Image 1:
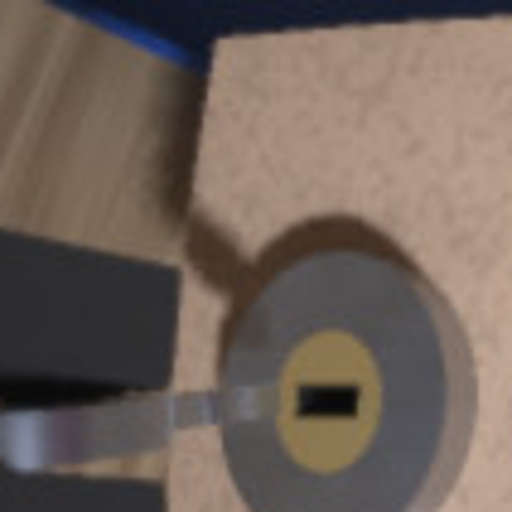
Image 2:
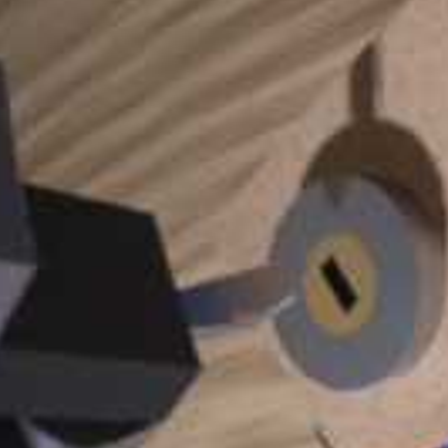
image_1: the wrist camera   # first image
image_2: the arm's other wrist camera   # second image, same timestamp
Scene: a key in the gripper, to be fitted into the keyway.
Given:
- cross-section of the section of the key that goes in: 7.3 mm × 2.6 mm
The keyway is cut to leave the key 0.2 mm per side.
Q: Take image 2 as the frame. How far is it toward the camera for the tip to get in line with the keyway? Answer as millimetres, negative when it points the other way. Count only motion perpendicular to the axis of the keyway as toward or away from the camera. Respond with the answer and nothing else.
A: 1
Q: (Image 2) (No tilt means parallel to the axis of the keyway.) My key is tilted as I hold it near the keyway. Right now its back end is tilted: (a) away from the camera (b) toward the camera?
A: a
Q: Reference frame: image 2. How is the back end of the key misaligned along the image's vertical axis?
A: Tilted down
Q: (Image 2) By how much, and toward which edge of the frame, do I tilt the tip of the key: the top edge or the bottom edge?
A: 5° toward the bottom edge
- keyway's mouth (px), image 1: (327, 401)
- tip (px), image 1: (271, 399)
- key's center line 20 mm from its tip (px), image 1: (145, 415)
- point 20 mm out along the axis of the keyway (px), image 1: (210, 389)
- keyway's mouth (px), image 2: (338, 284)
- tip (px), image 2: (292, 289)
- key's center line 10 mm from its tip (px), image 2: (238, 306)
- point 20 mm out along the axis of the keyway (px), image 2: (241, 301)
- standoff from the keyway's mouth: 9 mm
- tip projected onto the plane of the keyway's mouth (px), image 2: (335, 282)
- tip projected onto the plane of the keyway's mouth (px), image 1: (322, 404)
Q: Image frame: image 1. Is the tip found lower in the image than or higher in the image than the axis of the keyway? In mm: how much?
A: 0 mm
